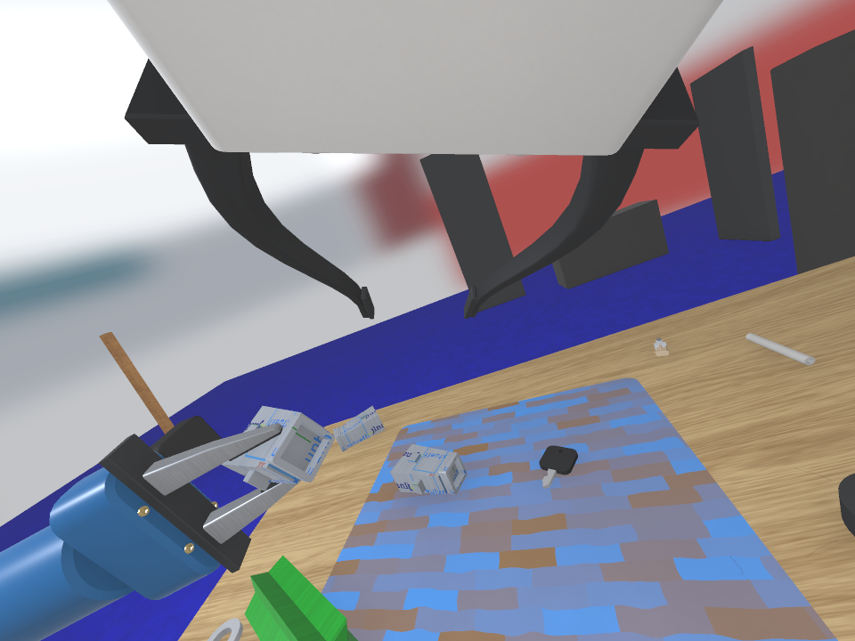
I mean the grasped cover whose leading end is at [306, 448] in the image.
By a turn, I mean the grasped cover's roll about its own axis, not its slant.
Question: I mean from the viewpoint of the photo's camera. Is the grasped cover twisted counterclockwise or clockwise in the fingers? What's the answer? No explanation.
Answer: counterclockwise
